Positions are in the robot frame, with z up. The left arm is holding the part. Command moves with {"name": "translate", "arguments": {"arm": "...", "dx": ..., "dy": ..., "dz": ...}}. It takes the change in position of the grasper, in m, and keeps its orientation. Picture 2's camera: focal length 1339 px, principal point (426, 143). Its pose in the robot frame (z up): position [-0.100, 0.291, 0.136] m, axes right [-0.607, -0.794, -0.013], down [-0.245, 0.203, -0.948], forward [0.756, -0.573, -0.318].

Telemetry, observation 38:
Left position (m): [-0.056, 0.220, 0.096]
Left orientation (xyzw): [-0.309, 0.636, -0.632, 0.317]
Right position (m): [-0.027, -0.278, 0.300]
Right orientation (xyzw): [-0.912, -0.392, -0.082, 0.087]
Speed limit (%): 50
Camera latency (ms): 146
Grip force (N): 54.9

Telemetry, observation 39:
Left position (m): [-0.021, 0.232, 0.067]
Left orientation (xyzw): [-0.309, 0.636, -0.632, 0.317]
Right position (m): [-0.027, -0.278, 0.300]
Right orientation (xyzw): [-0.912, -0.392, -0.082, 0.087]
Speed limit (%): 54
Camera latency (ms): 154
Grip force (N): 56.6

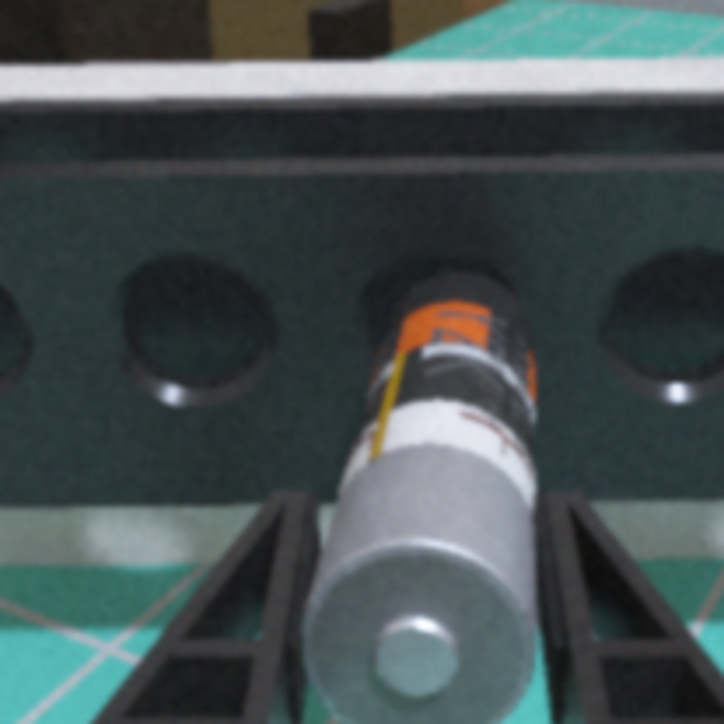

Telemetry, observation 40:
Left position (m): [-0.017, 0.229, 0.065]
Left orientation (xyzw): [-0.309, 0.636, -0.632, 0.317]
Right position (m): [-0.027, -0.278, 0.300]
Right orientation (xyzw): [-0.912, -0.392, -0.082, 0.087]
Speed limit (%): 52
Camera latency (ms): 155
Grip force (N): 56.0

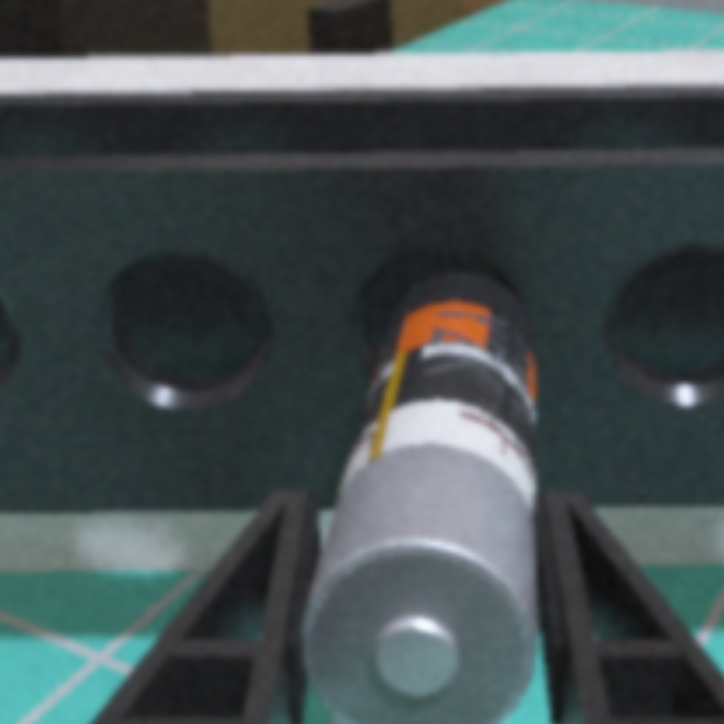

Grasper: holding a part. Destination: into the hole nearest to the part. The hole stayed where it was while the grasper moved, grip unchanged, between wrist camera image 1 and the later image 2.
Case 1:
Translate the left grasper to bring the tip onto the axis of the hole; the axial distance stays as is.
{"name": "translate", "arguments": {"arm": "left", "dx": 0.002, "dy": 0.002, "dz": 0.000}}
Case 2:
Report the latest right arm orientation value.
[-0.912, -0.392, -0.082, 0.087]
